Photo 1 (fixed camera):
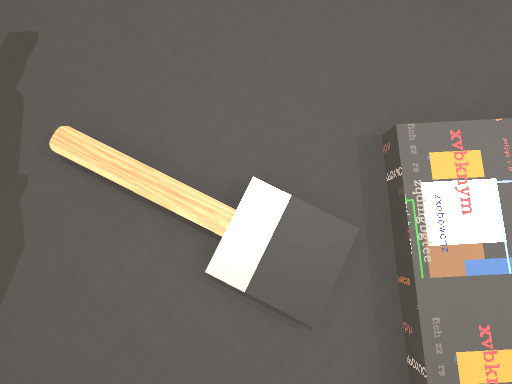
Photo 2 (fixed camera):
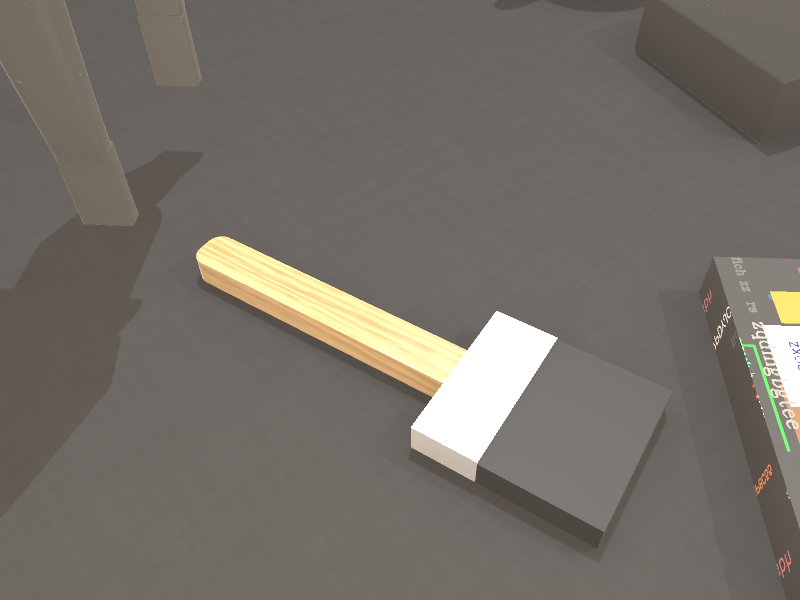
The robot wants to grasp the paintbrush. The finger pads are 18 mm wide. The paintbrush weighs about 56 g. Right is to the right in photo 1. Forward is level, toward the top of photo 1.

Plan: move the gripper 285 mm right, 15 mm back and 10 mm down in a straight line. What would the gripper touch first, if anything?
Nothing
